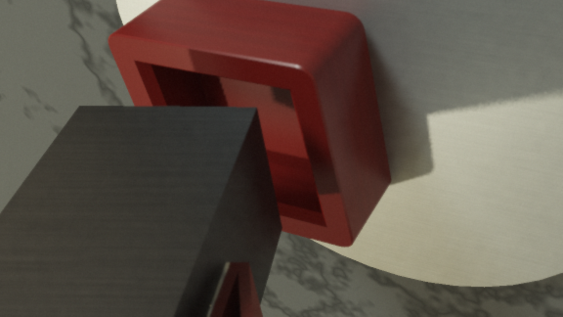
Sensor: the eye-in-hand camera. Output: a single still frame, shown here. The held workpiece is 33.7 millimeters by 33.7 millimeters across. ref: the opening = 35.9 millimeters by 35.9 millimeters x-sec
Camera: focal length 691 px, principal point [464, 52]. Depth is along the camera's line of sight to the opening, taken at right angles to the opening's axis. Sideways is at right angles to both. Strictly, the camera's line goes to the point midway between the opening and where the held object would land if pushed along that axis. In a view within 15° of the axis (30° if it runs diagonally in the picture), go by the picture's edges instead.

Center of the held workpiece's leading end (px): [188, 169]
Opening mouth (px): [233, 146]
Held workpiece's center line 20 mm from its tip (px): [151, 248]
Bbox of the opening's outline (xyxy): [144, 69, 318, 219]
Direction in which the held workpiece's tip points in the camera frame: [0.01, -0.57, 0.82]
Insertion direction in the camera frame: [0.35, -0.55, 0.76]
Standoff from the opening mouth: 0.0135 m
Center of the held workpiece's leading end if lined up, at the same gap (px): [194, 188]
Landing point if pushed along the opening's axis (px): [228, 128]
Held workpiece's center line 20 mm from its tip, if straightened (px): [116, 244]
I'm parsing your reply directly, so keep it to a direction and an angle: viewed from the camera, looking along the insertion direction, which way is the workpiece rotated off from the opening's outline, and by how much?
clockwise 4°
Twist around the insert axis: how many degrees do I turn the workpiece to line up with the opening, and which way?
4°, counterclockwise
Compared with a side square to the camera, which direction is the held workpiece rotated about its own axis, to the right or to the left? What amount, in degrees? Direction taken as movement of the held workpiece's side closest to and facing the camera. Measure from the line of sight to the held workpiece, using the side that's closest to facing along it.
Left, 29 degrees
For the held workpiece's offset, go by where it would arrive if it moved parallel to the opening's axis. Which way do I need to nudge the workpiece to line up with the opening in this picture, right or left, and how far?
Right, 3.5 mm
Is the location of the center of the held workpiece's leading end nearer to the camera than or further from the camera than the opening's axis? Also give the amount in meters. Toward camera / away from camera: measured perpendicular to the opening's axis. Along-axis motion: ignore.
Nearer, 0.0041 m
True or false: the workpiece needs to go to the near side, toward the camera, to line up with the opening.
False
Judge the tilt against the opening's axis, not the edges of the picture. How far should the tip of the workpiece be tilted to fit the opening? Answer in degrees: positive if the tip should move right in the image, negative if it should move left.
+15°
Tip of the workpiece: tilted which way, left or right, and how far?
15° to the left
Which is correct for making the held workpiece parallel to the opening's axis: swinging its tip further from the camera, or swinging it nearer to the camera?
Nearer
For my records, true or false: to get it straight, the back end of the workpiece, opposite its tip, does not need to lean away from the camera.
False
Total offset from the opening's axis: 0.0054 m
